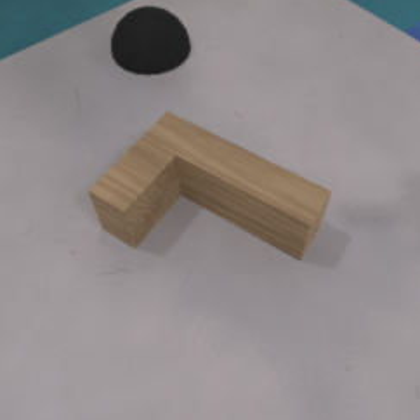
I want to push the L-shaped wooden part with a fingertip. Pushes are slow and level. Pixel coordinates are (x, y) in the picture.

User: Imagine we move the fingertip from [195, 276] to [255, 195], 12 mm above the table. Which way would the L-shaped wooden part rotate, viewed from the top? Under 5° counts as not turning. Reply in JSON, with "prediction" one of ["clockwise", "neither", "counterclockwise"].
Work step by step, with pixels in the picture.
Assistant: In the picture, it goes mostly up.
The center of mass is at [204, 186]. Projected to the push's height, it's at [204, 191].
The push's line passes right of the center of mass.
Pushing up, right of the center of mass, turns it counterclockwise.
Answer: {"prediction": "counterclockwise"}
